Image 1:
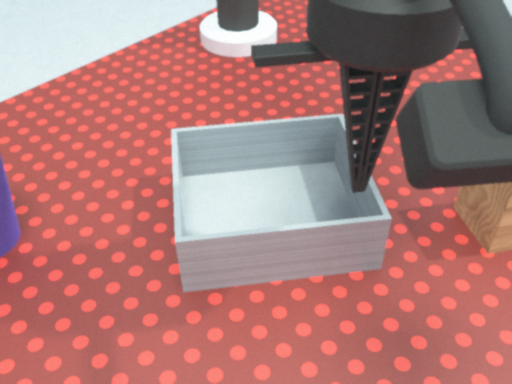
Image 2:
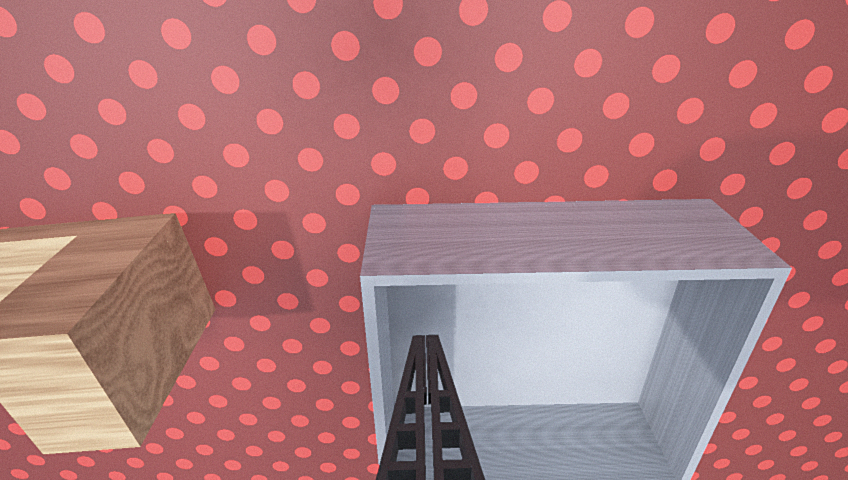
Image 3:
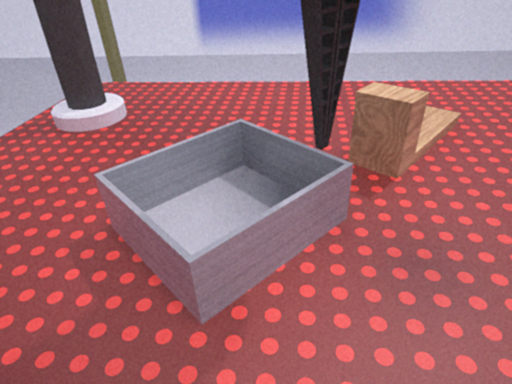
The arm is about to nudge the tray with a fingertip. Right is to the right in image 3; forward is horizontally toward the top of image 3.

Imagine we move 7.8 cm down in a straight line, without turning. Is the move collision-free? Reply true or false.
false
